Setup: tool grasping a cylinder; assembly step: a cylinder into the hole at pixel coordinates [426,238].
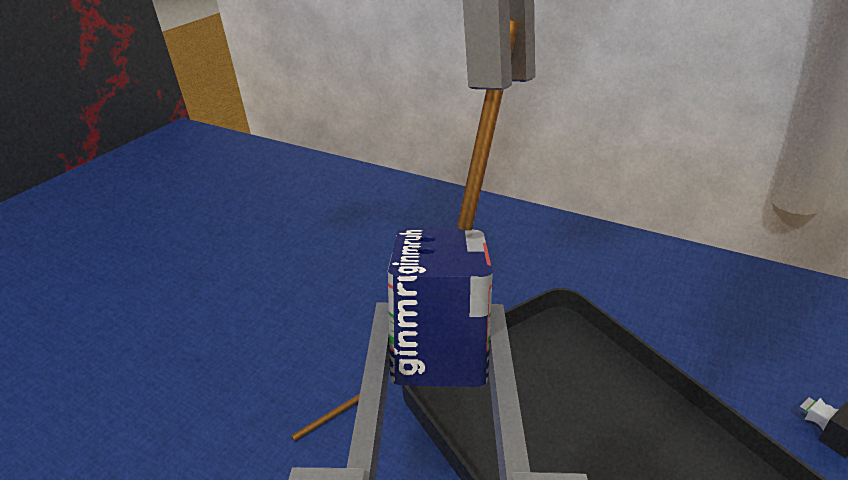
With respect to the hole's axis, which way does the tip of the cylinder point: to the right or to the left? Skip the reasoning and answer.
Left
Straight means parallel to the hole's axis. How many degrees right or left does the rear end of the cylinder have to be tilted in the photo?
10° left.
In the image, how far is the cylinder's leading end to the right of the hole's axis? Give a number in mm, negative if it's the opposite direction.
+11.9
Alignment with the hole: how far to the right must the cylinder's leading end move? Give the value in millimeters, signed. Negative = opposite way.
-11.9
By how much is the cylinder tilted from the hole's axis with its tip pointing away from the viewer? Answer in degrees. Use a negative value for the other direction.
+2
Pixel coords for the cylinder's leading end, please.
[464, 227]
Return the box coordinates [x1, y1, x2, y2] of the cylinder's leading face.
[456, 224, 472, 230]
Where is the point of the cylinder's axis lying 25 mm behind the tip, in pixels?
[481, 150]
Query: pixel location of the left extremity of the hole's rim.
[418, 238]
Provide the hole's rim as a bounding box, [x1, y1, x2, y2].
[418, 236, 435, 241]
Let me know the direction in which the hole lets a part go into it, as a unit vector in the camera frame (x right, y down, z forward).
[0.00, 0.95, 0.31]
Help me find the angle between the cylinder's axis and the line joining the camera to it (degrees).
72
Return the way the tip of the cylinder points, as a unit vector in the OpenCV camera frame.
[-0.18, 0.92, 0.35]
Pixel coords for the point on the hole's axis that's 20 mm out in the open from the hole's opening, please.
[427, 177]
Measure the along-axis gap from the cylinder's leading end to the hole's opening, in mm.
3.8
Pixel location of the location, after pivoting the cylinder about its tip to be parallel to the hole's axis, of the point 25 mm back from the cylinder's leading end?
[466, 148]
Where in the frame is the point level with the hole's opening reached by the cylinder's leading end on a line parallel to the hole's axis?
[464, 239]
